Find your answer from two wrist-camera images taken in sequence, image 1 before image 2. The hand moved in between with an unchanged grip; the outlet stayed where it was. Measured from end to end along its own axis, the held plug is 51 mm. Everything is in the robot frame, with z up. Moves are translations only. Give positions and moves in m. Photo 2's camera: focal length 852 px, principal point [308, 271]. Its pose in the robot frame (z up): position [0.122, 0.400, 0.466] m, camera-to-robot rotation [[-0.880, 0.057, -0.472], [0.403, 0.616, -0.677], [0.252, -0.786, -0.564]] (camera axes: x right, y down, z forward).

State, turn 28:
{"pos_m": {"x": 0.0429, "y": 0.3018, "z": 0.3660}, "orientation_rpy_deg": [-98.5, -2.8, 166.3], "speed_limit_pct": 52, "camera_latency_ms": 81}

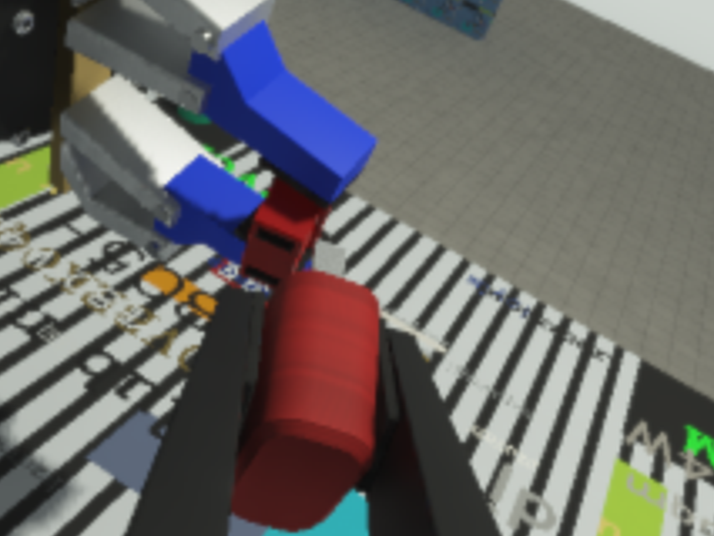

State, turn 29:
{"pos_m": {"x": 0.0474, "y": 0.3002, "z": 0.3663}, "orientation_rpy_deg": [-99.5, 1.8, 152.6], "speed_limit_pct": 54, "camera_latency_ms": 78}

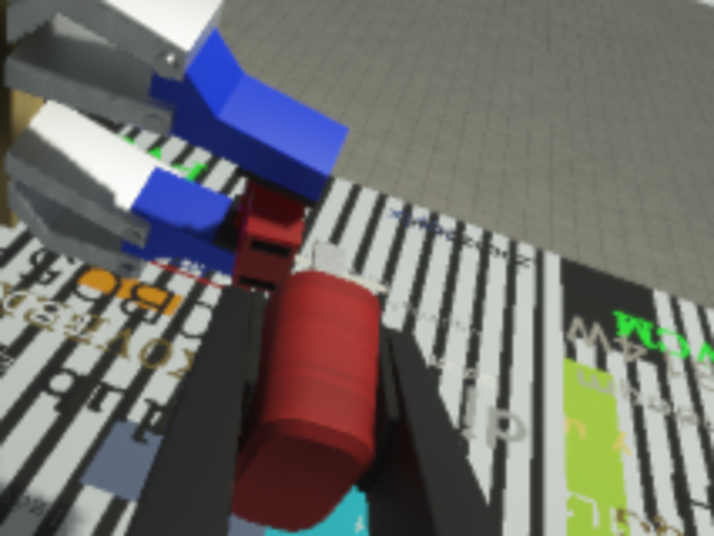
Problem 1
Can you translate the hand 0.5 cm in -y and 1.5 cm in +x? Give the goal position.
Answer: {"x": 0.0624, "y": 0.2952, "z": 0.3663}
